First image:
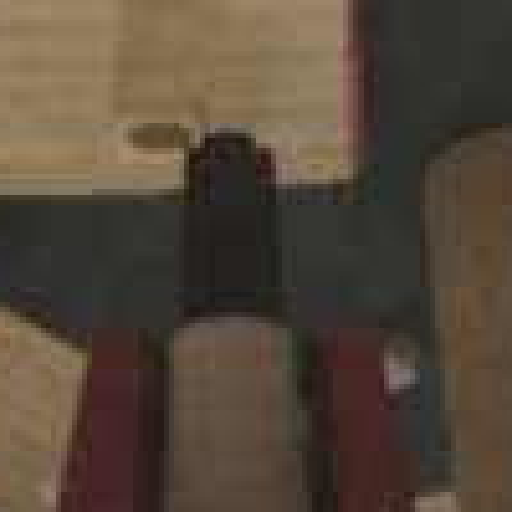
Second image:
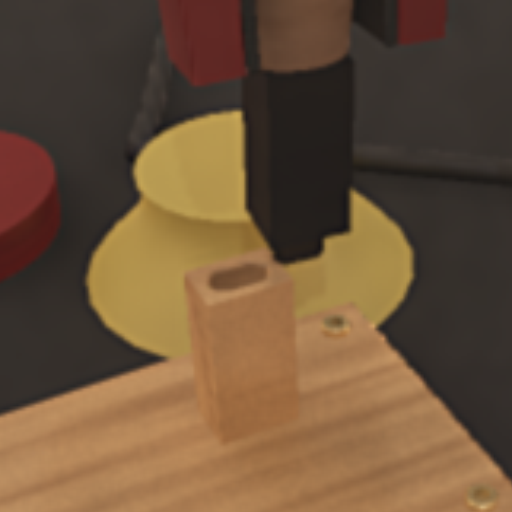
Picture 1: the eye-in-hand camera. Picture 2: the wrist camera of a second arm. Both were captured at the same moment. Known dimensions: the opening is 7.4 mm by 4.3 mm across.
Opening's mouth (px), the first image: (161, 138)
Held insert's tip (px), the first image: (228, 140)
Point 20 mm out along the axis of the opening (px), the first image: (154, 270)
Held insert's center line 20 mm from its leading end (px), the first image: (231, 279)
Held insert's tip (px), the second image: (297, 254)
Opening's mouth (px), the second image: (237, 275)
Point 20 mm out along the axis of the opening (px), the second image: (227, 128)
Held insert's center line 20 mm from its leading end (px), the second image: (297, 111)
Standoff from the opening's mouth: 0.7 mm
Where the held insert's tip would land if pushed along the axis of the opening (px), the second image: (298, 259)
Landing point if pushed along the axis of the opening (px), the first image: (228, 136)
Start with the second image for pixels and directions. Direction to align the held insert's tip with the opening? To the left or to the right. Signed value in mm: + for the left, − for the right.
7.3
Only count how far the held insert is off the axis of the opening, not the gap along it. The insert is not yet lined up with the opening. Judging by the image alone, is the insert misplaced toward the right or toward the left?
Toward the right
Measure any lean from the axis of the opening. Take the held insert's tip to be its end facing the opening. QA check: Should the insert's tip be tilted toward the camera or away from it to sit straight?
The tip should be tilted 3° toward the camera.
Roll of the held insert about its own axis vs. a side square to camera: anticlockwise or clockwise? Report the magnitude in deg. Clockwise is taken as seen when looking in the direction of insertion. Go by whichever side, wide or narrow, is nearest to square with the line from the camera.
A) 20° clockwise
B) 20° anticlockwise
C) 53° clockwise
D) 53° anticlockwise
B
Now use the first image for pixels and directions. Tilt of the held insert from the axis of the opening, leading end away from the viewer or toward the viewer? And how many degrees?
3° toward
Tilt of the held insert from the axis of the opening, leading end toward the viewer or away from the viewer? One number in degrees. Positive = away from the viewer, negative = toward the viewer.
-3
